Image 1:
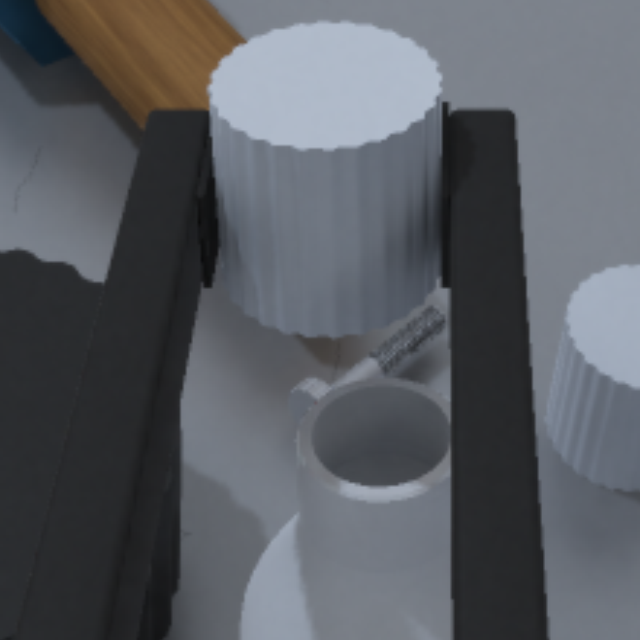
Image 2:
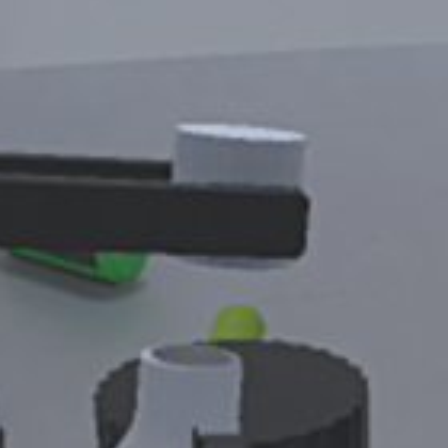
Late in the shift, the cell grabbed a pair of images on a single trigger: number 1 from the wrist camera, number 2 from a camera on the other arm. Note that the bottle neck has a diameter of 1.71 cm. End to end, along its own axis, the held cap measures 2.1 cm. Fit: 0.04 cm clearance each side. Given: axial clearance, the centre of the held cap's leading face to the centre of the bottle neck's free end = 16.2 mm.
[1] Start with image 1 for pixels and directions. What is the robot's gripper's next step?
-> Move the held cap 4.4 mm to the right and 6.8 mm nearer to the camera. Then guide it straight on.
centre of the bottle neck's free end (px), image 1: [381, 434]
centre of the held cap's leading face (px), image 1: [332, 263]
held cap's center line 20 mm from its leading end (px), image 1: [326, 94]
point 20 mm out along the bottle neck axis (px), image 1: [378, 276]
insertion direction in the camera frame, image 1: [0.00, 0.89, 0.46]
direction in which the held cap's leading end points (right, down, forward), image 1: [0.00, 0.89, 0.46]
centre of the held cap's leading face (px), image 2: [230, 257]
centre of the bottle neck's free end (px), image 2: [191, 356]
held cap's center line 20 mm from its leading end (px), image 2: [240, 140]
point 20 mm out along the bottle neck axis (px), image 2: [201, 239]
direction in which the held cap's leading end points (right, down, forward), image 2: [-0.08, 0.98, 0.18]
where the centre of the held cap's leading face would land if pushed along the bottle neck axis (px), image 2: [222, 349]
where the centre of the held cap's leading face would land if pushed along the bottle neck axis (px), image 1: [336, 388]
